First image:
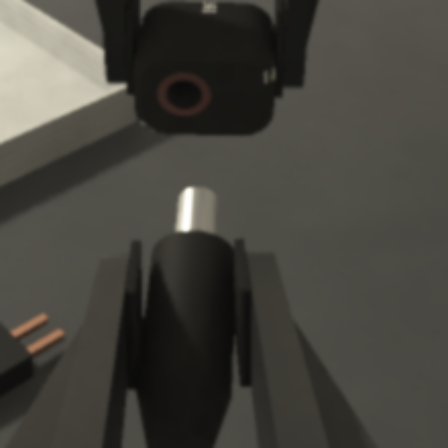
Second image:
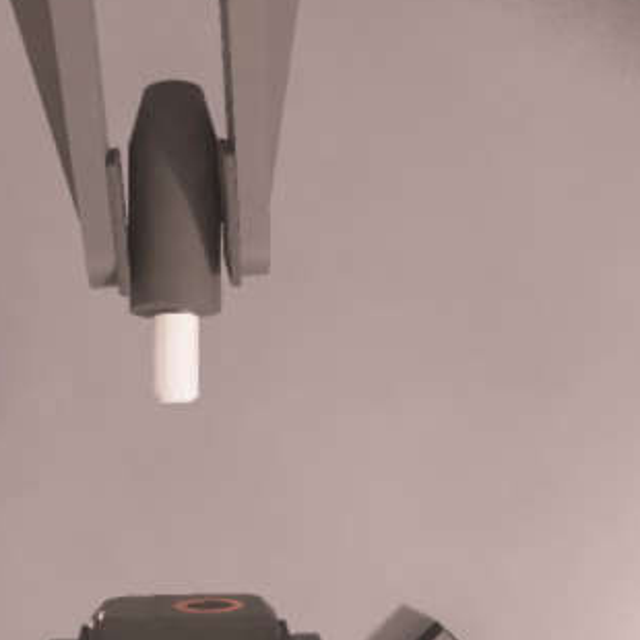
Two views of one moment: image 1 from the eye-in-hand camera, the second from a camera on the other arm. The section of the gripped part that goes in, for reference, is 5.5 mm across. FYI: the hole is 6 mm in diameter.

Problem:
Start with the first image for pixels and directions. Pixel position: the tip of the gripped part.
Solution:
(198,196)
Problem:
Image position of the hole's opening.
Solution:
(184,94)
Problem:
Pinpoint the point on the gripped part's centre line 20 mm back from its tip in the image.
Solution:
(189,314)
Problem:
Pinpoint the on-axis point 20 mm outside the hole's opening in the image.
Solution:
(176,176)
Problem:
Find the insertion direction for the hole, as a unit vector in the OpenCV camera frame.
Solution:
[0.03, -0.58, 0.81]
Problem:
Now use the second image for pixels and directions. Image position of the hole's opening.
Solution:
(209,605)
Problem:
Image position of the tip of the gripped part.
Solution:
(176,400)
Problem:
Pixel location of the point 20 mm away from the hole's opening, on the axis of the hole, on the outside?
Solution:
(205,444)
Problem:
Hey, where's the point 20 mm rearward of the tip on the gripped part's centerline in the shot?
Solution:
(174,237)
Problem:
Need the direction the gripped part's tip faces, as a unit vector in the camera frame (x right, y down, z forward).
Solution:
[0.01, 1.00, -0.03]
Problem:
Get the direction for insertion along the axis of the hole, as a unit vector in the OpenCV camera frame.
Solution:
[0.02, 1.00, 0.05]
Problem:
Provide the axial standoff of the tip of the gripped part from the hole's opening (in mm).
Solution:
25.4
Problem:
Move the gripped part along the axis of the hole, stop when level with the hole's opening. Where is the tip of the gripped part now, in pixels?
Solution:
(181,608)
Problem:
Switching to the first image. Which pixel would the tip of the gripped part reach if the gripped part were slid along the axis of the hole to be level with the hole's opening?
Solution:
(205,89)
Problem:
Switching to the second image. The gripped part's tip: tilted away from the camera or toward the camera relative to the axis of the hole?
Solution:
Toward
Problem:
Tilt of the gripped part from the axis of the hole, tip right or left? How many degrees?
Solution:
0.8° left
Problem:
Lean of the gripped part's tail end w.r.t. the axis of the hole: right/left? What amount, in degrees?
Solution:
0.8° right
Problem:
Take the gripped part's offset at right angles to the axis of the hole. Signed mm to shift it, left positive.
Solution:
-3.5 mm
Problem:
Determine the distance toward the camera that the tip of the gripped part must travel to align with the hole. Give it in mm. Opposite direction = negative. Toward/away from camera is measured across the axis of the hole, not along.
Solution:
-1.3
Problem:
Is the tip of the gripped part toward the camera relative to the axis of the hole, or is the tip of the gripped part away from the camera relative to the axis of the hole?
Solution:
Toward
